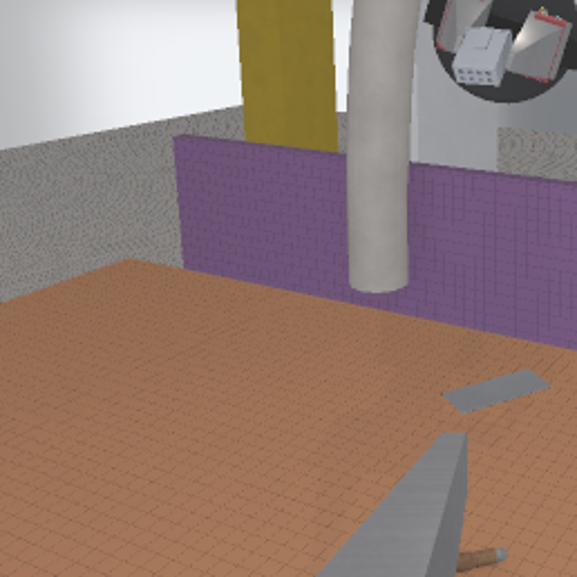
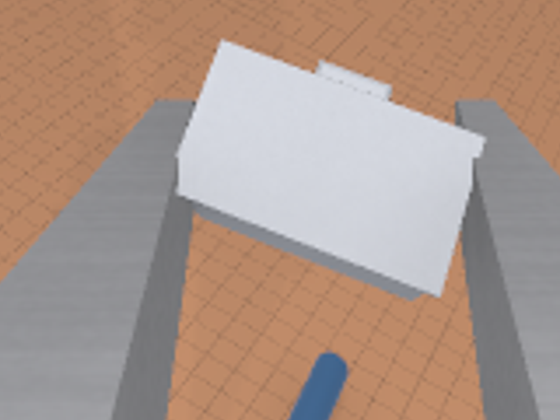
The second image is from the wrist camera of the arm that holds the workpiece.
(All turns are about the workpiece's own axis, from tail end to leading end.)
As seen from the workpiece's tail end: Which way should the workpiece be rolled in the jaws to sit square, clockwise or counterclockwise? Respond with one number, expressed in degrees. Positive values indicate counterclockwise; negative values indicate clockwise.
20
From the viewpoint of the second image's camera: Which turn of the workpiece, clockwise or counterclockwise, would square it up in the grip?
counterclockwise
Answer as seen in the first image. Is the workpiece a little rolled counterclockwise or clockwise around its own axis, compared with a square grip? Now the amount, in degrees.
20 degrees counterclockwise
